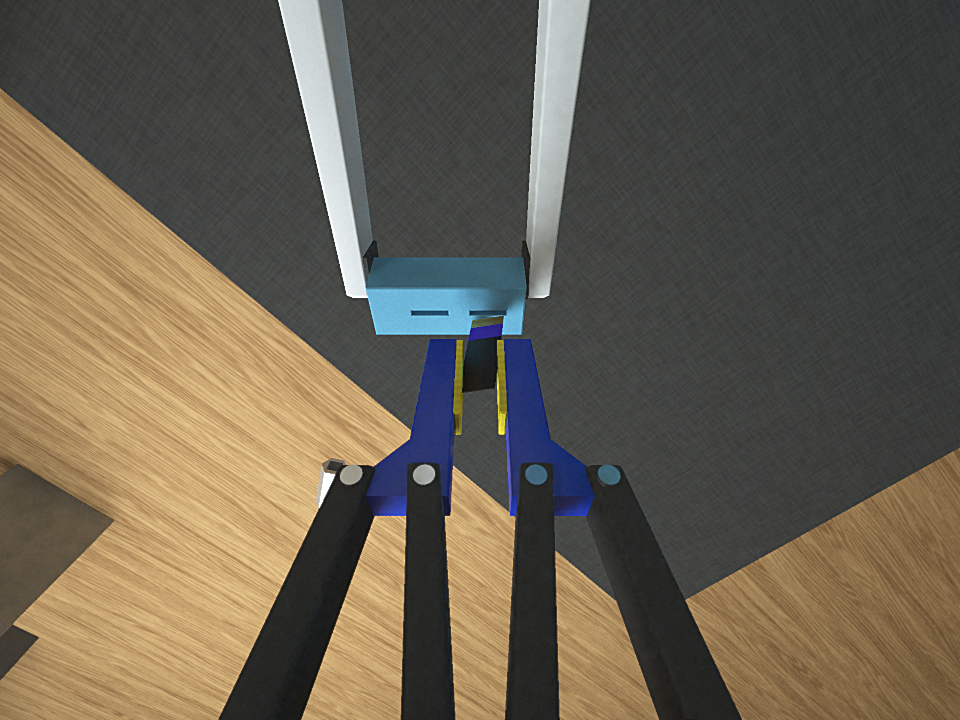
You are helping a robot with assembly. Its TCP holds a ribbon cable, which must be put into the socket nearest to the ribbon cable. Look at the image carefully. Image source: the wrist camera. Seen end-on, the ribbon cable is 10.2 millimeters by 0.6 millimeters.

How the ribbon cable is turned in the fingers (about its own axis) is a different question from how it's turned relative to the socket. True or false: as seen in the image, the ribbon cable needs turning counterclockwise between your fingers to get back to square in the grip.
False

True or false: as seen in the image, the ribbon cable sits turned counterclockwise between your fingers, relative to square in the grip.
True

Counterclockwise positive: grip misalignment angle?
+15°

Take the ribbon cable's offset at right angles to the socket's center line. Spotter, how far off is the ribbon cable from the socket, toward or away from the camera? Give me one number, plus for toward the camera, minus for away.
-1.8 mm

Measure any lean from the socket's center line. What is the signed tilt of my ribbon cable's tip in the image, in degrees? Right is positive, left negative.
6°

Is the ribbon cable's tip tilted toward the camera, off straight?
No.

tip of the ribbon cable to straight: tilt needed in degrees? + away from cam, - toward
-5°

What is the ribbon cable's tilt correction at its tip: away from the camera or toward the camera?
The tip needs 5° toward the camera.

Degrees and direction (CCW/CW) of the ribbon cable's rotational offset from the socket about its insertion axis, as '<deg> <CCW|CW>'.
16 CCW

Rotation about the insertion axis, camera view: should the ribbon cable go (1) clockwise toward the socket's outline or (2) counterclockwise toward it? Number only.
1
